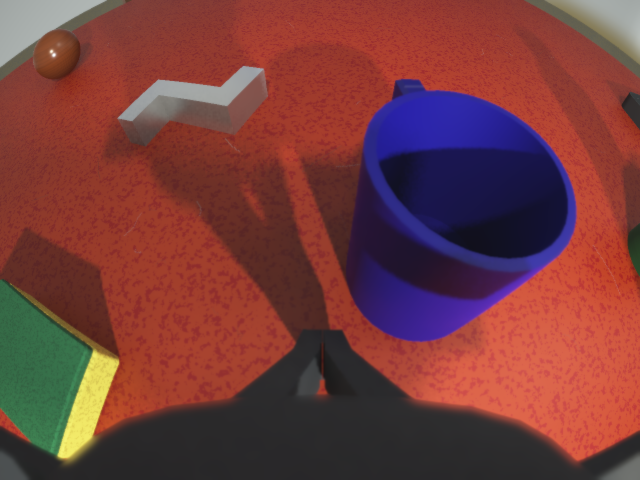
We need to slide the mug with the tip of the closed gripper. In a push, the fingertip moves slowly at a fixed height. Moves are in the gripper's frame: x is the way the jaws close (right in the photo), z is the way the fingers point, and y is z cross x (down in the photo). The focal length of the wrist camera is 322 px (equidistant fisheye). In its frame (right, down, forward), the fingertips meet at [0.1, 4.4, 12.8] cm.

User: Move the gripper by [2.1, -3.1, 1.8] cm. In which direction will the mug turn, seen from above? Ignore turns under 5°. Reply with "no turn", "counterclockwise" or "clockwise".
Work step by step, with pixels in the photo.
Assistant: The push goes from [322, 346] to [369, 267].
In the photo, it goes mostly up.
The center of mass is at [433, 224]. Projected to the push's height, it's at [418, 251].
The push's line passes left of the center of mass.
Pushing up, left of the center of mass, turns it clockwise.
Answer: clockwise
